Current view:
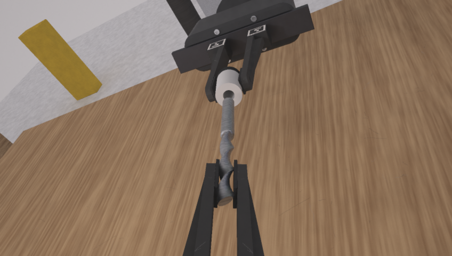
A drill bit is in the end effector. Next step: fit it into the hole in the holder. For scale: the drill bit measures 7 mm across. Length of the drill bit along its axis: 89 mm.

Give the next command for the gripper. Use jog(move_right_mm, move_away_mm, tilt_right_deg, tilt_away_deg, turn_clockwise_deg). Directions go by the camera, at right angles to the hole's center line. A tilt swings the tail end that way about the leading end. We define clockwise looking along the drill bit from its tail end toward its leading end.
jog(0.1, 0.1, 0, 0, 0)
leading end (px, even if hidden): (228, 102)
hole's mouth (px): (228, 95)
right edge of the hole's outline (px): (234, 95)
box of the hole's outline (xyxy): [222, 90, 234, 100]
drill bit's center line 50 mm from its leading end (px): (227, 147)
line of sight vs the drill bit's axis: 25°
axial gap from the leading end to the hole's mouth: 10 mm
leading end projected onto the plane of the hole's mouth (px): (228, 95)
